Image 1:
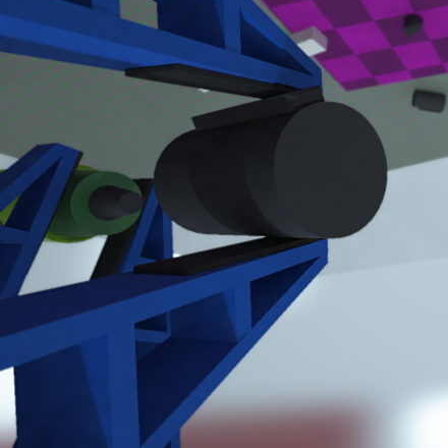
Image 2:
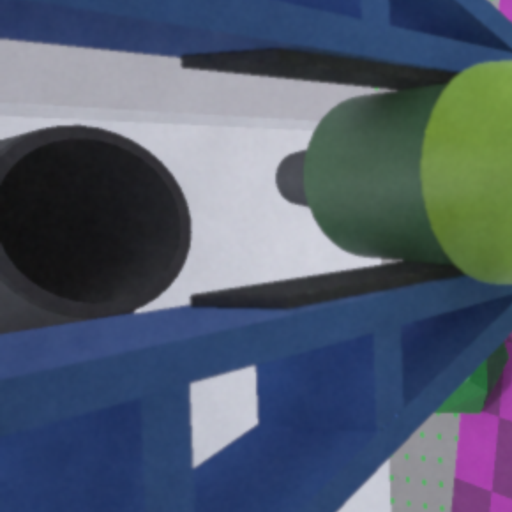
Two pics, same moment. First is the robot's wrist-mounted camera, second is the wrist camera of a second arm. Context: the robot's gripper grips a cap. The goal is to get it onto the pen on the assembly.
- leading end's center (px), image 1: x=213, y=180
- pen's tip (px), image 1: x=131, y=202
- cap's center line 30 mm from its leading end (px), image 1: x=312, y=172
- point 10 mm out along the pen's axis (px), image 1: x=161, y=202
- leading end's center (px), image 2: x=96, y=220
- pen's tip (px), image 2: x=299, y=178
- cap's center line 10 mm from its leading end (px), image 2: x=22, y=238
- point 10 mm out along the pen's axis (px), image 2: x=213, y=180
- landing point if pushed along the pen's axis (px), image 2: x=327, y=217
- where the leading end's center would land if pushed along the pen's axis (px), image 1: x=119, y=184
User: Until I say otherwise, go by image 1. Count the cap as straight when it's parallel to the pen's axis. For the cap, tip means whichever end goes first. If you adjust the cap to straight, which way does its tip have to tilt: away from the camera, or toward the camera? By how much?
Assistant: Toward the camera, 11 degrees
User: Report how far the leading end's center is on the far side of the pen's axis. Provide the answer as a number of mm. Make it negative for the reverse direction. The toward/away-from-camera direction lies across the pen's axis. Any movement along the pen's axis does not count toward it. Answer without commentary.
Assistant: -2.4
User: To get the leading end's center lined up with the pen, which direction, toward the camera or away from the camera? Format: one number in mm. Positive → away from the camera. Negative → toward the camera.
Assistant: +2.4
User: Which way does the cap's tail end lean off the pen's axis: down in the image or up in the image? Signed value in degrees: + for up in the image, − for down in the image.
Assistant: +1
